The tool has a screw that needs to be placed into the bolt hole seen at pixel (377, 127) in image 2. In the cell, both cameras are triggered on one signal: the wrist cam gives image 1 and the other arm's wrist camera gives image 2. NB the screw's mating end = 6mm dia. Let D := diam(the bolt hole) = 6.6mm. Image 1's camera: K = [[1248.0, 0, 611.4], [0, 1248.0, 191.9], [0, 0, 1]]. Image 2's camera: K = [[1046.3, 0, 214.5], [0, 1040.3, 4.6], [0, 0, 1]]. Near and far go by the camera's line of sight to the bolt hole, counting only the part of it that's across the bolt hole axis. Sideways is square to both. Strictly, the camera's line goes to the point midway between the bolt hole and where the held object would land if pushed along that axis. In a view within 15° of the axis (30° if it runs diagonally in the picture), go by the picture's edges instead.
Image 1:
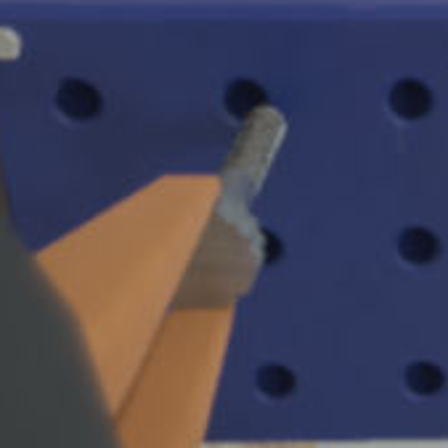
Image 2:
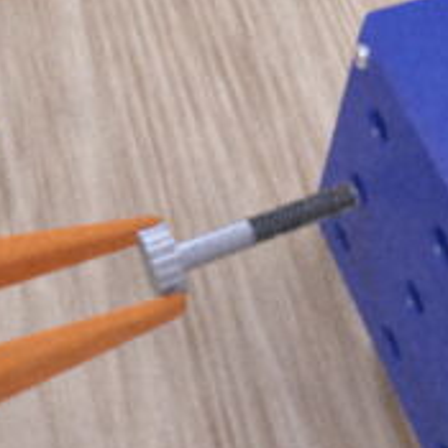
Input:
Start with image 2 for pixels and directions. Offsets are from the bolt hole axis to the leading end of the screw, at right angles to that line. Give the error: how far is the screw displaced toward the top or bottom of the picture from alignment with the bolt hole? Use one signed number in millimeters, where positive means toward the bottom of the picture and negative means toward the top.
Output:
+11 mm

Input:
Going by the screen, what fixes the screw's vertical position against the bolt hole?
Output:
Bring it higher

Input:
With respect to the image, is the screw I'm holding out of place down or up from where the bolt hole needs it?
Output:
down

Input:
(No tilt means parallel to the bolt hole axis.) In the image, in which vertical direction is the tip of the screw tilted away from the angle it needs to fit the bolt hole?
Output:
Up

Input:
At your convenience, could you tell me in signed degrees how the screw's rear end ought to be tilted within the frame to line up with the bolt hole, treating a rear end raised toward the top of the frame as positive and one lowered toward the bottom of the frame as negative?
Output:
+2°

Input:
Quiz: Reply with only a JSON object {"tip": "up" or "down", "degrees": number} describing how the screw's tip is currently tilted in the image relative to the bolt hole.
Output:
{"tip": "up", "degrees": 2}

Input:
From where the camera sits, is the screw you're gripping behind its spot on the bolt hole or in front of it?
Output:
Behind
